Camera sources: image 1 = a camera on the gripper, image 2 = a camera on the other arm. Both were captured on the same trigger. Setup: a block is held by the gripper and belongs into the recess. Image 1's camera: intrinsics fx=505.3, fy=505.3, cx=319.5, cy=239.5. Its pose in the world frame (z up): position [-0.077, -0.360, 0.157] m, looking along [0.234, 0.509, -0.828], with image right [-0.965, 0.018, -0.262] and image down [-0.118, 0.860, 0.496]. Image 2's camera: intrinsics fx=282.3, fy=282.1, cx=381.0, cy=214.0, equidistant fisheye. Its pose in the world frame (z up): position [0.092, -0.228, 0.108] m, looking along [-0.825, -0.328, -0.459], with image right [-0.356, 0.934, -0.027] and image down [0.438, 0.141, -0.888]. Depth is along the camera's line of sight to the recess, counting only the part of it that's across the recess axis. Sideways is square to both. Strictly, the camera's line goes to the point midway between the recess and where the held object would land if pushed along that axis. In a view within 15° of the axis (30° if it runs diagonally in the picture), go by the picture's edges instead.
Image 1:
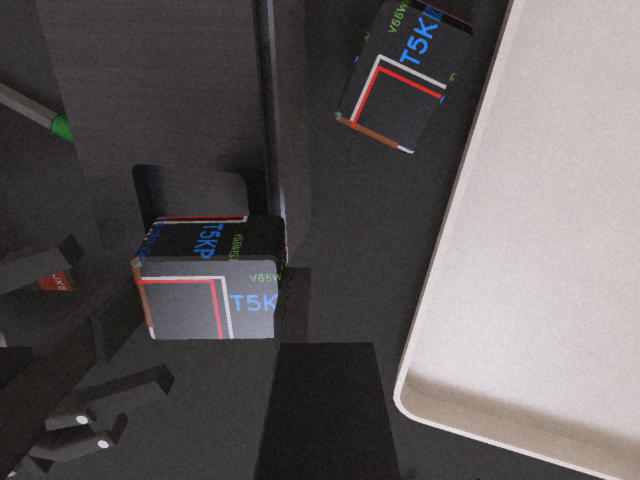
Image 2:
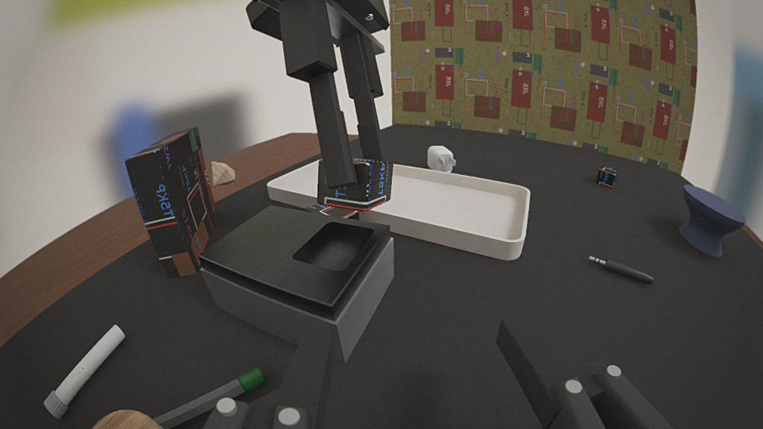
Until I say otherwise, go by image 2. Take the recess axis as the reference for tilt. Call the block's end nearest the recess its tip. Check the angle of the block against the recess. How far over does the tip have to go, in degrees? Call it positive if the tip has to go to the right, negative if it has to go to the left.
+8°

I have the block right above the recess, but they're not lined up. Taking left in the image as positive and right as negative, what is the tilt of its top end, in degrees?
-8°

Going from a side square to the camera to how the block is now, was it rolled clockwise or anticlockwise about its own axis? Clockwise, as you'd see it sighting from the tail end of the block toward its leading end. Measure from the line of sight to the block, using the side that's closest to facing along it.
clockwise

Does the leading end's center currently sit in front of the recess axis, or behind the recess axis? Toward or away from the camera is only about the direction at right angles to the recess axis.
behind

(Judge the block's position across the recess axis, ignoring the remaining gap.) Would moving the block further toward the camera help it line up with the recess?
Yes

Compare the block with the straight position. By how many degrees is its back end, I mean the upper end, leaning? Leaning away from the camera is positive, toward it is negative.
+13°

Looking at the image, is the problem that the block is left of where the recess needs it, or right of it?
It's right of it.
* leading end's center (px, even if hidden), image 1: [224, 255]
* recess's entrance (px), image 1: [192, 210]
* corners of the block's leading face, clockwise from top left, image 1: [157, 218], [281, 216], [286, 288], [172, 290]
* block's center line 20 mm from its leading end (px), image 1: [211, 300]
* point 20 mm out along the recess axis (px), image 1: [157, 243]
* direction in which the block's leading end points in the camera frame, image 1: [0.00, -0.52, 0.85]
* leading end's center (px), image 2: [356, 202]
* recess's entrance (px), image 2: [334, 243]
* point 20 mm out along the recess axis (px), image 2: [330, 205]
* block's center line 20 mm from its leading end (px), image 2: [358, 161]
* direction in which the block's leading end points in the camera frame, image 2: [-0.08, 0.97, 0.23]
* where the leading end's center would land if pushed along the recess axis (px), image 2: [357, 228]
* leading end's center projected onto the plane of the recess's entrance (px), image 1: [245, 229]
